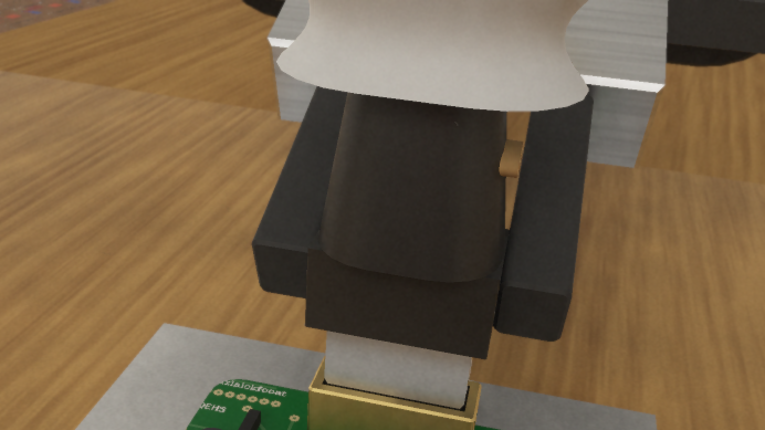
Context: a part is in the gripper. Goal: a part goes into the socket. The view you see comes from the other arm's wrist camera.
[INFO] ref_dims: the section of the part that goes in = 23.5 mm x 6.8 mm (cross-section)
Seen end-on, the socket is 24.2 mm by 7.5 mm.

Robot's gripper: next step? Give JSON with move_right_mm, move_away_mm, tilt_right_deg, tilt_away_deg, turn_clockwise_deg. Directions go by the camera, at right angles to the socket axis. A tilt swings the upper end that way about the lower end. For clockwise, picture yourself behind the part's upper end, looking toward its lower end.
{"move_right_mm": 0.0, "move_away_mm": 0.2, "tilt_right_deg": 0, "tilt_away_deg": 0, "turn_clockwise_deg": 0}
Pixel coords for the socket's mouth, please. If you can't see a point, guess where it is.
(396, 385)
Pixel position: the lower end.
(396, 384)
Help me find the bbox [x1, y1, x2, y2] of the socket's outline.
[321, 360, 470, 411]
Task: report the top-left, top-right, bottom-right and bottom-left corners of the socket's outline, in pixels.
(332, 360), (470, 386), (464, 411), (321, 384)
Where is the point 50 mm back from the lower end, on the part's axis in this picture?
(427, 94)
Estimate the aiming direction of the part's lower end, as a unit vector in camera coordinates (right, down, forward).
[-0.06, 0.87, 0.50]
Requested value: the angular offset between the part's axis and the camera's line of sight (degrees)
54 degrees
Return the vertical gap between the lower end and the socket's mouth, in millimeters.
0.2 mm
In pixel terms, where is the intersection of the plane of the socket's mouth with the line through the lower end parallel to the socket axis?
(396, 385)
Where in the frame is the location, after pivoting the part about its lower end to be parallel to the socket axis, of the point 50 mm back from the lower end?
(427, 94)
